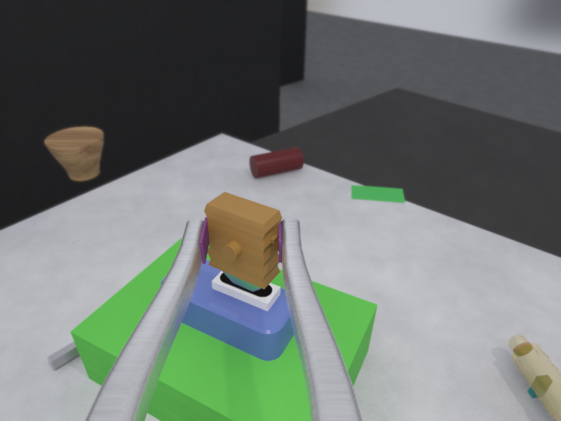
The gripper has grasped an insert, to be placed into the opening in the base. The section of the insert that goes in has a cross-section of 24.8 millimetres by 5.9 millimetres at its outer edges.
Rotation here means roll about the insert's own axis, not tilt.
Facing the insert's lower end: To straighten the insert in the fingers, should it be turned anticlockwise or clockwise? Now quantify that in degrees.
31° clockwise
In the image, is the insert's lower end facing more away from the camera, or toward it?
away
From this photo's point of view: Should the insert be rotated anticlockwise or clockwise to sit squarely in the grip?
anticlockwise
